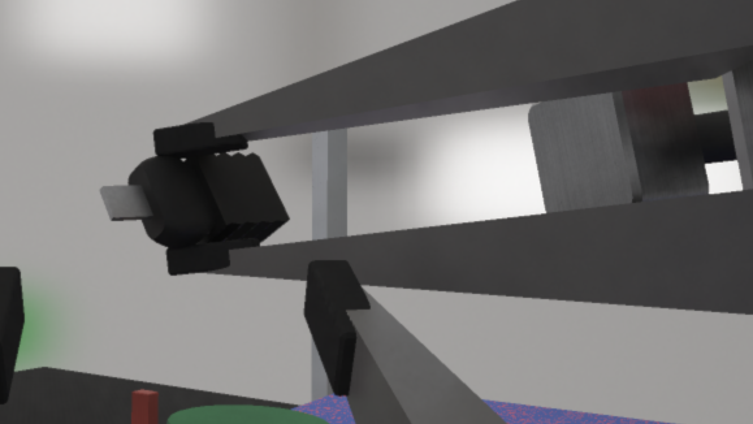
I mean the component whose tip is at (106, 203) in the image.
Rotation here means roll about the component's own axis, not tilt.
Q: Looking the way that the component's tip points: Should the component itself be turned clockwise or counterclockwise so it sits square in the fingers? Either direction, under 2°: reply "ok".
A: Counterclockwise
